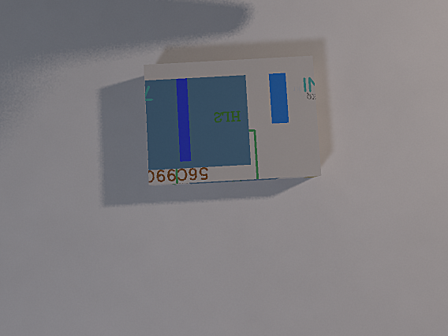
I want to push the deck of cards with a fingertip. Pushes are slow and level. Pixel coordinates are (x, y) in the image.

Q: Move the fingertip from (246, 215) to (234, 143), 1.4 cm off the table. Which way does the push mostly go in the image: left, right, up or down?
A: up

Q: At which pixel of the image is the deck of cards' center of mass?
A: (231, 122)

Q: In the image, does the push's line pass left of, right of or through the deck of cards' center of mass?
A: Through it

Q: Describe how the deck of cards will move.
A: It slides along with almost no turn.
